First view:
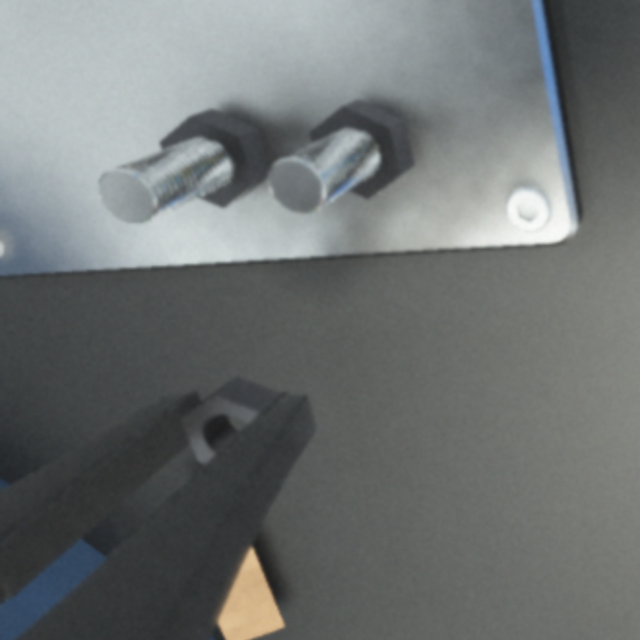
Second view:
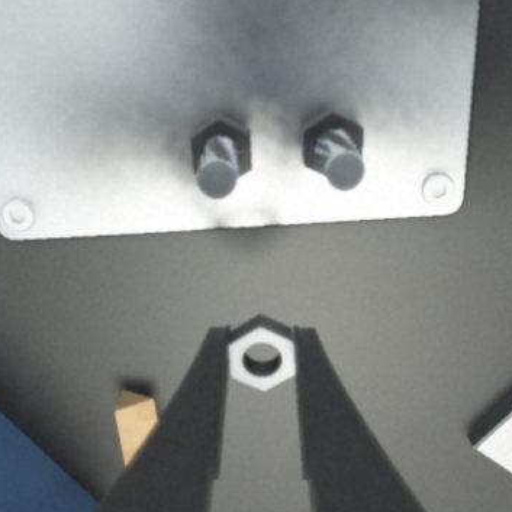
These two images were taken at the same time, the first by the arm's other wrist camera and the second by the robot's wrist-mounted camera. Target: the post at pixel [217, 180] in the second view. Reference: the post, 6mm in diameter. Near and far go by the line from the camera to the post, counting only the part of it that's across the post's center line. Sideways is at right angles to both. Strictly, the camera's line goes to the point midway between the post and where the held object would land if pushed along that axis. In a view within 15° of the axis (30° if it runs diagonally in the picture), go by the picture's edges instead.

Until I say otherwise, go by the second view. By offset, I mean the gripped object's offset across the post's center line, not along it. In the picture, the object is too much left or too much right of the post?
Too much right

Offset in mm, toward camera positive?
-26 mm

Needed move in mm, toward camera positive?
26 mm

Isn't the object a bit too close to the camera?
No
